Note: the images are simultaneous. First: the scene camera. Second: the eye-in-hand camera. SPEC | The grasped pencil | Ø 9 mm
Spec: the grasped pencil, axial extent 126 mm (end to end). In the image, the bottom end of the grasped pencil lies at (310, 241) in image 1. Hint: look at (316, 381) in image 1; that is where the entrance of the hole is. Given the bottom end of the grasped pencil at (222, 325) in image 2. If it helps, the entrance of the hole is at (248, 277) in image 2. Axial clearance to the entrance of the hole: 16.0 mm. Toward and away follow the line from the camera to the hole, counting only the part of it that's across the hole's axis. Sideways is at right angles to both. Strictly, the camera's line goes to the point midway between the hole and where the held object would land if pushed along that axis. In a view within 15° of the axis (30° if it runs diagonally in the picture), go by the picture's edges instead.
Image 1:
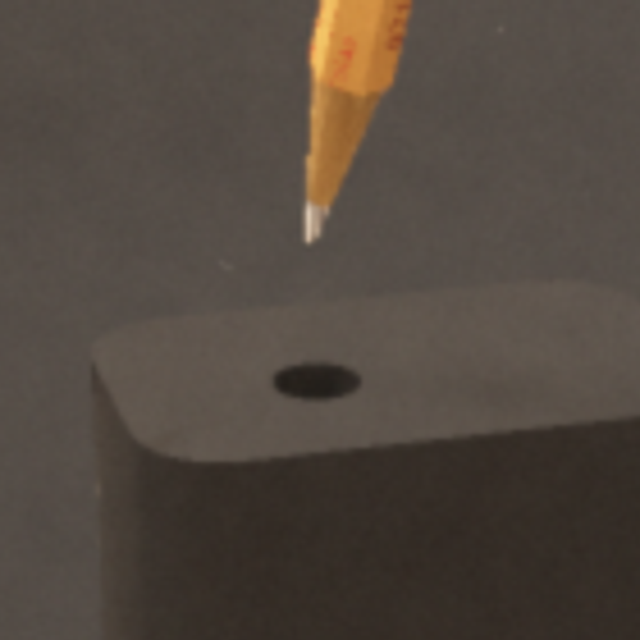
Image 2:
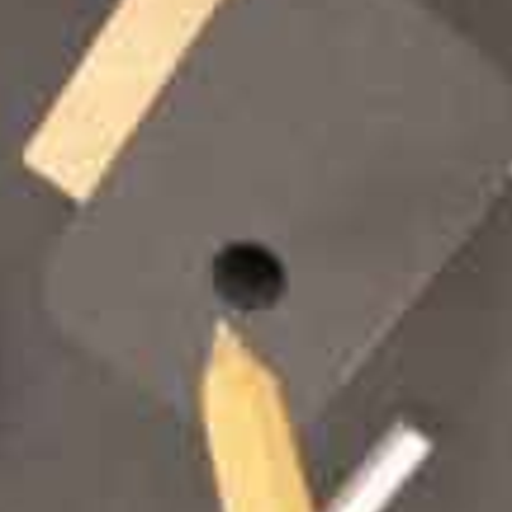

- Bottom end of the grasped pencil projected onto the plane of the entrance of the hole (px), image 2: (242, 277)
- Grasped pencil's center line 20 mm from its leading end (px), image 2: (238, 392)
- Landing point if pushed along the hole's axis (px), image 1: (310, 379)
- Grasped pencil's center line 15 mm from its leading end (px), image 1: (339, 115)
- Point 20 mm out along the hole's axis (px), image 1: (316, 206)
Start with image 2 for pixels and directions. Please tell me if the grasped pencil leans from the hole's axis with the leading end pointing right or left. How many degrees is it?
14° left
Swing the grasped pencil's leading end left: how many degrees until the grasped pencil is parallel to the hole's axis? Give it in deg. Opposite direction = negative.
-14
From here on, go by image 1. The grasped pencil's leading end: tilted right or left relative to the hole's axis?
Left
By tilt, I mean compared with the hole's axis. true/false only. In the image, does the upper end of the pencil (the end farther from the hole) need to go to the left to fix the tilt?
true
